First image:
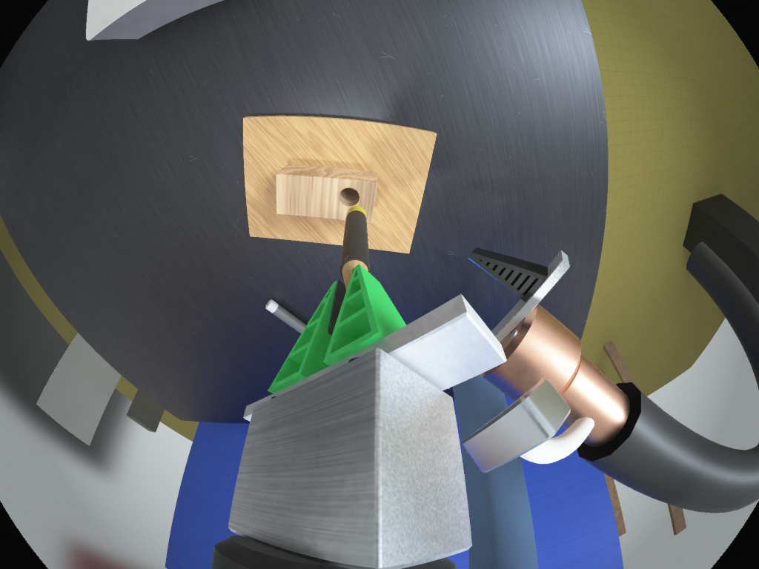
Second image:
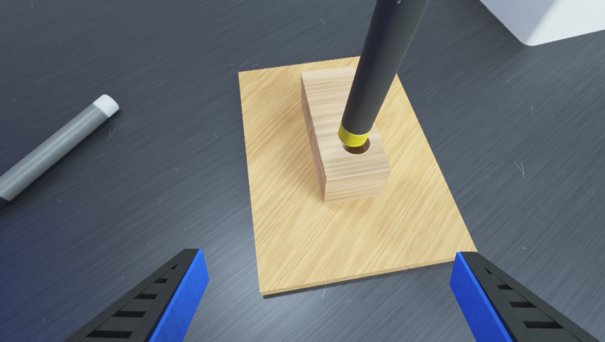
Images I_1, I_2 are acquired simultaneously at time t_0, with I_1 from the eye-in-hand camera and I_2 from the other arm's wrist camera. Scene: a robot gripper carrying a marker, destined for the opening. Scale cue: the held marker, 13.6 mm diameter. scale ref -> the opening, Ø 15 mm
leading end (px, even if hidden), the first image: [356, 214]
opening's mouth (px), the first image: [349, 197]
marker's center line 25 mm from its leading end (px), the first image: [355, 228]
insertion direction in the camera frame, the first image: [0.00, -0.63, 0.78]
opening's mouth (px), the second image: [355, 142]
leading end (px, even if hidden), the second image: [352, 135]
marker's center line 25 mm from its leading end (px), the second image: [365, 99]
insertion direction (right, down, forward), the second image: [0.02, 0.50, 0.87]
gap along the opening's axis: 16.8 mm
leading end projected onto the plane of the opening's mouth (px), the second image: [348, 155]
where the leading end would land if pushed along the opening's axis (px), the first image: [358, 205]
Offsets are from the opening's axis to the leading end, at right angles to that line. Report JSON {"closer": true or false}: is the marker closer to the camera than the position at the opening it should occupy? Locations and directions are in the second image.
{"closer": true}
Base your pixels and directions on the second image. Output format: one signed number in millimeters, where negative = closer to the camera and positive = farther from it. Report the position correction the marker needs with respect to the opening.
8.9
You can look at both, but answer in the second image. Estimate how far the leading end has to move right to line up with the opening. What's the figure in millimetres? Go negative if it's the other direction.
2.4
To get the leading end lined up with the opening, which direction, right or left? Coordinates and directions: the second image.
right
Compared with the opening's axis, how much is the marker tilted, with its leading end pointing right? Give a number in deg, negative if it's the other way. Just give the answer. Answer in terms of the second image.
-5.4
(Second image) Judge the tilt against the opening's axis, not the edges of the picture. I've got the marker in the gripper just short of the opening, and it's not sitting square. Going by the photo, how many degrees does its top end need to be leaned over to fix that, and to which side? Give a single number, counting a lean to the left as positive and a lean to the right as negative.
5.4°
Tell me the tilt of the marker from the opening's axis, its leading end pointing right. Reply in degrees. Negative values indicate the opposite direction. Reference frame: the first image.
-2.7
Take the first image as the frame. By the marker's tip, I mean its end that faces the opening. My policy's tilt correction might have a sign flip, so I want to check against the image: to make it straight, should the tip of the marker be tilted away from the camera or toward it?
The tip should be tilted toward the camera.
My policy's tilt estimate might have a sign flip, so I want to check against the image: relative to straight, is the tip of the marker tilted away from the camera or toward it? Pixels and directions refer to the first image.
The tip is tilted away from the camera.
